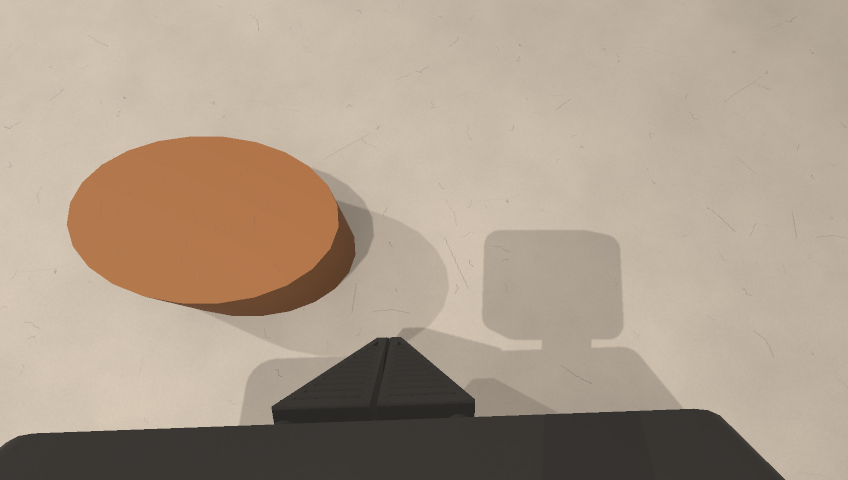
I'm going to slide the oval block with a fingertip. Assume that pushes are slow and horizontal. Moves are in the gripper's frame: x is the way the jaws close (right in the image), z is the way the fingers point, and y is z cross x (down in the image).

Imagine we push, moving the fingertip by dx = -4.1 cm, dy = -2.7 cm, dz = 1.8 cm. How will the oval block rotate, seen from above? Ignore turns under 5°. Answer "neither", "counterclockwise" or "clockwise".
neither
